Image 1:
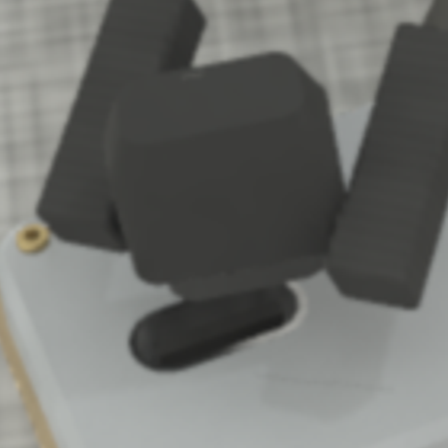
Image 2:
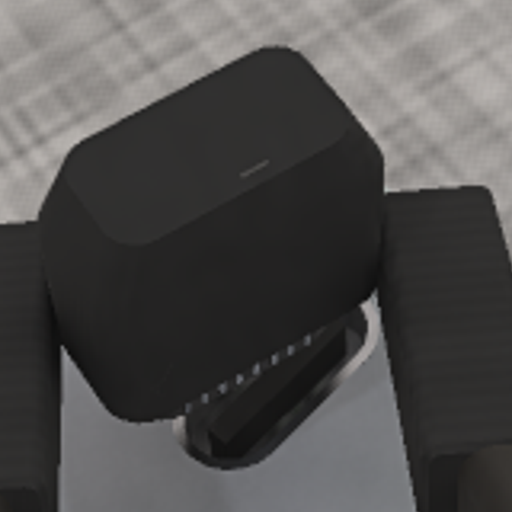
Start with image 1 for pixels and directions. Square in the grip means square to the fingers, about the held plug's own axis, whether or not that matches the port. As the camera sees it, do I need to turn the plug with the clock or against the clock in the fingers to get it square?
with
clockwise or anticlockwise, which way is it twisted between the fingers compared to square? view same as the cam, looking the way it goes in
anticlockwise
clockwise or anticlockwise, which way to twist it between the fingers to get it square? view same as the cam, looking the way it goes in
clockwise
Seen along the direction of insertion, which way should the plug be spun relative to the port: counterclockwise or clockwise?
It should be spun counterclockwise.
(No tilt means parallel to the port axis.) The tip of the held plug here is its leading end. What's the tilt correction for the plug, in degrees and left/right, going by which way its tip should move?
4° left
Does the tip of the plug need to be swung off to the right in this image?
No.
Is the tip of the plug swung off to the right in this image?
Yes.
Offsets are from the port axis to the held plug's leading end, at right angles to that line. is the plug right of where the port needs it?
yes
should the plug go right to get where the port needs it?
no
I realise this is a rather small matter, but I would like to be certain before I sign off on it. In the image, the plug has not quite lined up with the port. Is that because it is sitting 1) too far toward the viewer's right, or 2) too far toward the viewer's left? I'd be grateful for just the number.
1
